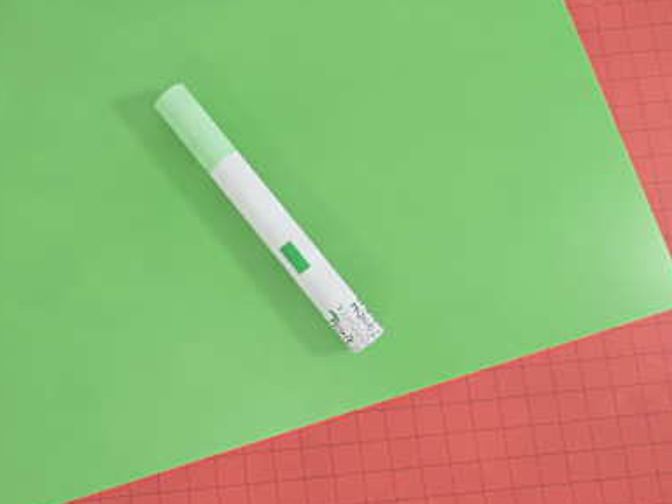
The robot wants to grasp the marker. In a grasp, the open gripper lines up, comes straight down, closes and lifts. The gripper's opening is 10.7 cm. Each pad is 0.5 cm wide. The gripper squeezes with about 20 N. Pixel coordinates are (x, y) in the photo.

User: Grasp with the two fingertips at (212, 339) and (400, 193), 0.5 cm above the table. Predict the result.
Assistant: It's held firmly, and lifts cleanly.
